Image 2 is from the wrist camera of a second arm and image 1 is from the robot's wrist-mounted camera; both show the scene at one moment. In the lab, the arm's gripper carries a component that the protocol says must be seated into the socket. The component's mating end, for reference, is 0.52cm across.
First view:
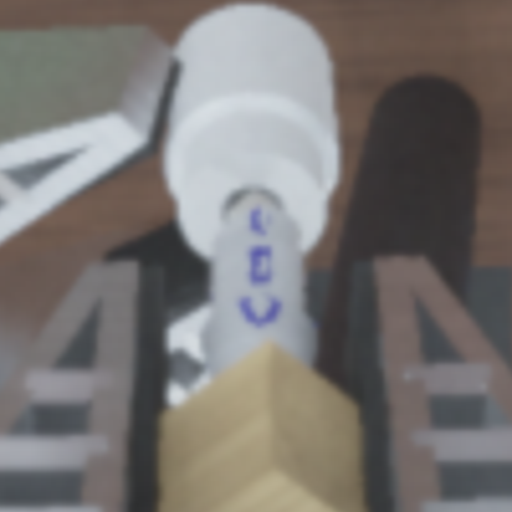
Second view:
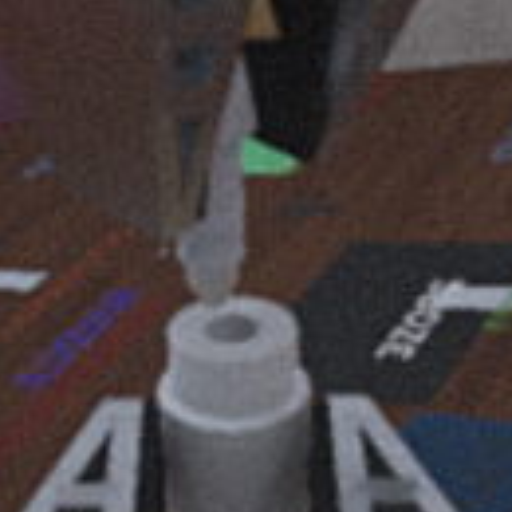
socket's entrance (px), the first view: (252, 213)
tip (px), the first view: (255, 203)
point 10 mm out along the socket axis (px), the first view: (253, 281)
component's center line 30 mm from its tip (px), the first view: (260, 436)
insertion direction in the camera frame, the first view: [-0.01, -0.69, 0.72]
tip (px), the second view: (213, 303)
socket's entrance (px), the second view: (232, 328)
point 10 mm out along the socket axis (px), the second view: (229, 241)
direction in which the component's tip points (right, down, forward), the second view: [0.03, 0.79, 0.61]
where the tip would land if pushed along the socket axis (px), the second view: (214, 320)
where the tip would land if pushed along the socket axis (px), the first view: (255, 190)

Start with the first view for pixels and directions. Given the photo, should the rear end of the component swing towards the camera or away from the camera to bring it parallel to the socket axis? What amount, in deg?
0 degrees

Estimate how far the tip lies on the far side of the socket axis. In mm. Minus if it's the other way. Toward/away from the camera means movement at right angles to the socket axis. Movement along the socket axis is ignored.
-3

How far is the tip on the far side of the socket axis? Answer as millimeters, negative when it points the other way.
-3

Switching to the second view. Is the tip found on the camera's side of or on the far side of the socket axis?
far side
